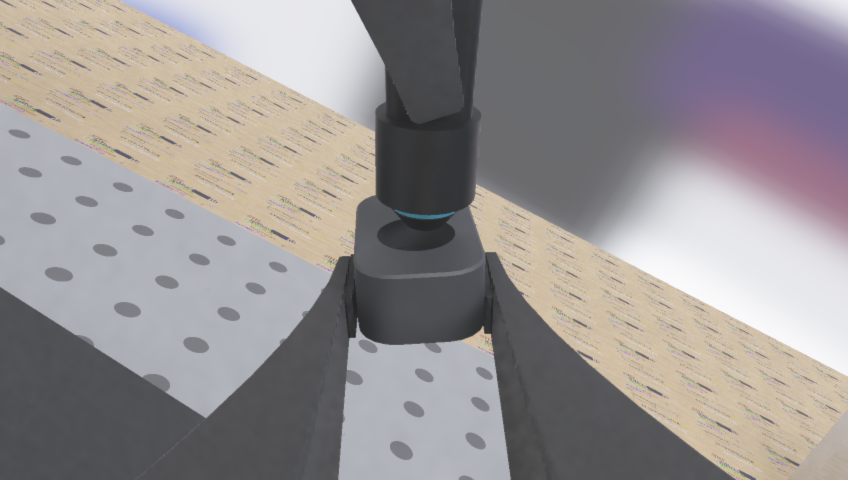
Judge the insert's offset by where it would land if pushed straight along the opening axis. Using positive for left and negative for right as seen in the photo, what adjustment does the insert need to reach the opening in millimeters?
+1.9 mm

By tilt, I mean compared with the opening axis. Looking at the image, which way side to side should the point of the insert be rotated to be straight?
Right

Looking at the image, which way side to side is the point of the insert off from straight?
Left

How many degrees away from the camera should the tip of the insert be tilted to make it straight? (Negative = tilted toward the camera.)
-4°

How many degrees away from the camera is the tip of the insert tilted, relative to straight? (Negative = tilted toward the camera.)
4°
